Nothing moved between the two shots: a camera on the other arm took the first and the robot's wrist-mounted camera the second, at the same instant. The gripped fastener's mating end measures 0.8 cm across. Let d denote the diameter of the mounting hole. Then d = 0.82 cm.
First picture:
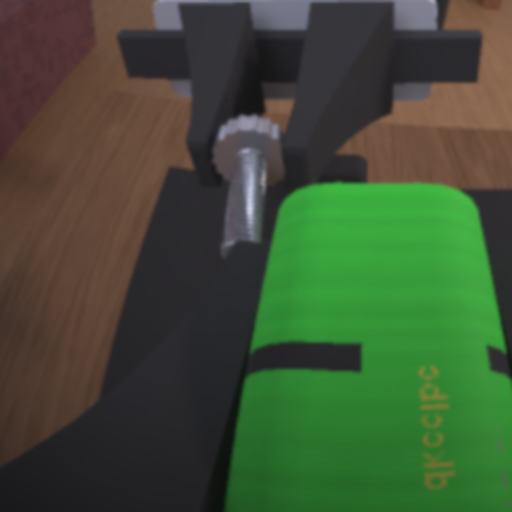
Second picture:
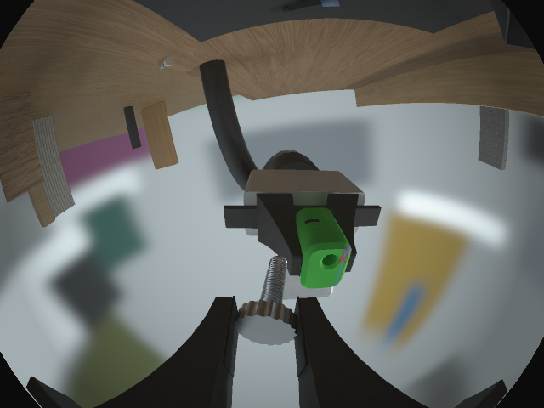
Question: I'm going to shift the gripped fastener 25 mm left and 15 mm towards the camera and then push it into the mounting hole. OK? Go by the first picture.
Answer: No. That move goes the wrong way. Swing the gripped fastener's tail end 8° right and 5° towards the camera, pivoting on its tip. Shift the gripped fastener 25 mm right and 15 mm towards the camera. Then push it straight in.
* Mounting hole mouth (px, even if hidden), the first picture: [385, 273]
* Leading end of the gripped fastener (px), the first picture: [240, 254]
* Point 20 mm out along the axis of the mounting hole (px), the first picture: [384, 185]
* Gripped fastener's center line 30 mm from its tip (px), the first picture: [251, 159]
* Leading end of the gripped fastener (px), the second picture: [278, 262]
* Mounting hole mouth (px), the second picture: [330, 262]
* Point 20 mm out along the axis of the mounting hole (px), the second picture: [340, 291]
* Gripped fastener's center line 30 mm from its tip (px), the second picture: [267, 319]
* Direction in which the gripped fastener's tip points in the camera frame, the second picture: [0.16, -0.36, 0.92]
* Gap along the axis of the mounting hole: 9 mm
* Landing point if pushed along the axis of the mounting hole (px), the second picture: [277, 249]
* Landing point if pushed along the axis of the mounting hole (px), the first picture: [231, 291]
